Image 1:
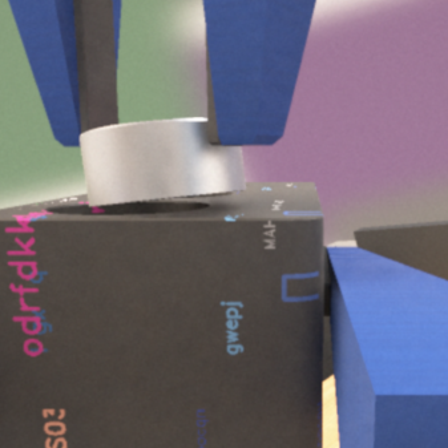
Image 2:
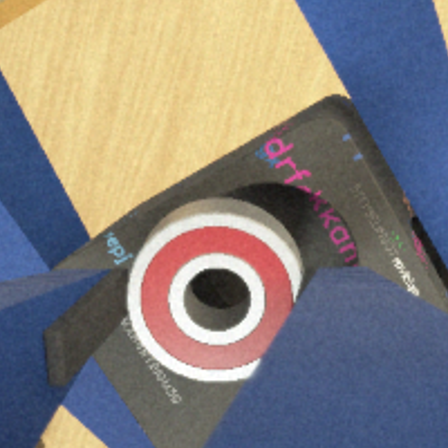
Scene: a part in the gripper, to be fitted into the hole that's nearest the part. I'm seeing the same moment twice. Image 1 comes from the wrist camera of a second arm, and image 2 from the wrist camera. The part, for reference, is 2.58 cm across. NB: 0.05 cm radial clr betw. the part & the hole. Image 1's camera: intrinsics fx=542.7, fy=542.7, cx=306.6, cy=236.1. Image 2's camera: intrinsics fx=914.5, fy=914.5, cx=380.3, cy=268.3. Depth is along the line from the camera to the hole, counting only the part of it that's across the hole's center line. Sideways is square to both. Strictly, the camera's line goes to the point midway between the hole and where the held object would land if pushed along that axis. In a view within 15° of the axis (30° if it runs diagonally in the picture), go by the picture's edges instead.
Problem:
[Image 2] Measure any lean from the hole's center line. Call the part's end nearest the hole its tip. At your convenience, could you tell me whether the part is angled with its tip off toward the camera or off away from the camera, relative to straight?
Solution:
Away

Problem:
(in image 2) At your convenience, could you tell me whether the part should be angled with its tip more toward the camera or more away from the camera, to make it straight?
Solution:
Toward

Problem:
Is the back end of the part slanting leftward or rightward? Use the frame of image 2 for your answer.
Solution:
It slants rightward.

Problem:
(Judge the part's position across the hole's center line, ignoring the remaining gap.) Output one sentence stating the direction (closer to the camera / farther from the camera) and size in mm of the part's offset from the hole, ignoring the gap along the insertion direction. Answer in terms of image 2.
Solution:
The part is 5.2 mm farther from the camera.

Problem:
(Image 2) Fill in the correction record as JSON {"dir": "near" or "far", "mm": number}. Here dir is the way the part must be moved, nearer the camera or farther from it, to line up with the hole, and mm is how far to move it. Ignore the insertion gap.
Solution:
{"dir": "near", "mm": 5.2}

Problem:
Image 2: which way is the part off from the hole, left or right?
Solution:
left

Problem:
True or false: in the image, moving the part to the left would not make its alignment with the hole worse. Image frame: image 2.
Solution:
False

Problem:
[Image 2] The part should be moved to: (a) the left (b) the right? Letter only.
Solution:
b
